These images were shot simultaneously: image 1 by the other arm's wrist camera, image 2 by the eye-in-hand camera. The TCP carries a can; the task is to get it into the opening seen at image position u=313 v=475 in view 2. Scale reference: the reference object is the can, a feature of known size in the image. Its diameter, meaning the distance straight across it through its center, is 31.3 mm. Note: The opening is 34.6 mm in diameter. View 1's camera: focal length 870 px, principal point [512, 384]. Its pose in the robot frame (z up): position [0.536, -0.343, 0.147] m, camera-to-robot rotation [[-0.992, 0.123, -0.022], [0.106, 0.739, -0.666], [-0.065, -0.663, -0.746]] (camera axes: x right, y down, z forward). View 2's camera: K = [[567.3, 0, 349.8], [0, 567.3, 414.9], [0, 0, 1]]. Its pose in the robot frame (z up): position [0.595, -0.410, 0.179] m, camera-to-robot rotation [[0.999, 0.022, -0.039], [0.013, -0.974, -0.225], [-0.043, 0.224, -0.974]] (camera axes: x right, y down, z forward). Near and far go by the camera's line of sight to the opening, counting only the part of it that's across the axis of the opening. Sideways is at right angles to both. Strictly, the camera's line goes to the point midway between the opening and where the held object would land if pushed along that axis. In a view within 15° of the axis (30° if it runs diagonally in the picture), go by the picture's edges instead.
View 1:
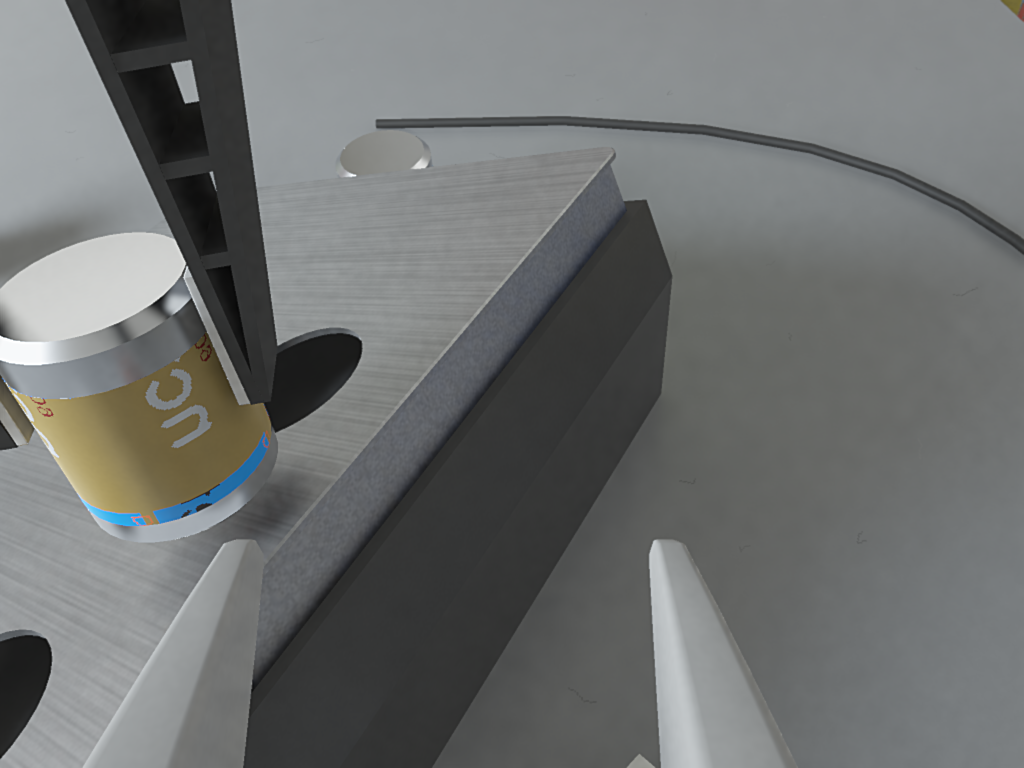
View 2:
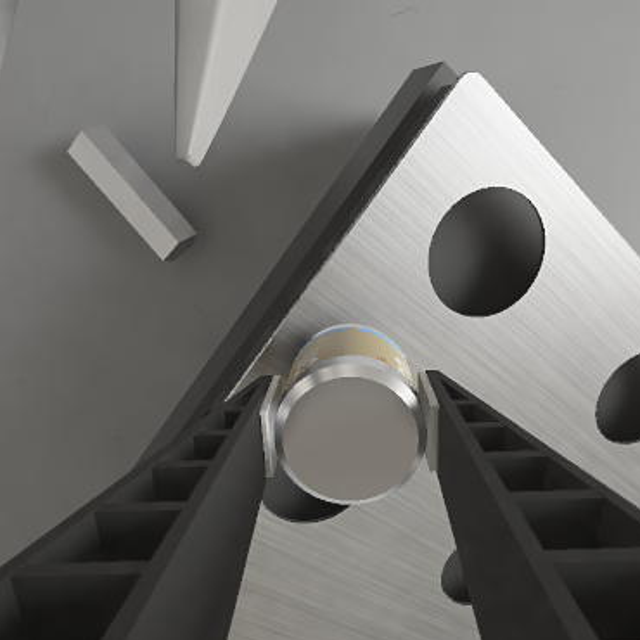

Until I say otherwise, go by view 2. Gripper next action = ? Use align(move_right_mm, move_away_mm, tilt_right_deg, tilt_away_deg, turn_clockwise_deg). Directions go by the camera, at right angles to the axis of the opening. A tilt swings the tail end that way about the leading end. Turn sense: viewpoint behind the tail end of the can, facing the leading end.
align(-21.2, 26.8, 12, 10, 0)
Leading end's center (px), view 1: [189, 477]
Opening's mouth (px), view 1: [286, 381]
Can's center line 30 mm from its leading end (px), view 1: [116, 336]
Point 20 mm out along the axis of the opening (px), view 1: [231, 303]
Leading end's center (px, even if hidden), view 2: [350, 380]
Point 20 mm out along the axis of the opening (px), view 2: [327, 514]
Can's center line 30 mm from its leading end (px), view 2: [350, 423]
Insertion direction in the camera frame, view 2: [-0.25, -0.43, 0.87]
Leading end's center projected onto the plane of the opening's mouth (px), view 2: [343, 370]
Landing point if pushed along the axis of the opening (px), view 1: [215, 506]

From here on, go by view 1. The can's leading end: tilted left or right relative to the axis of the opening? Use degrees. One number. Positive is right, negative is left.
-11
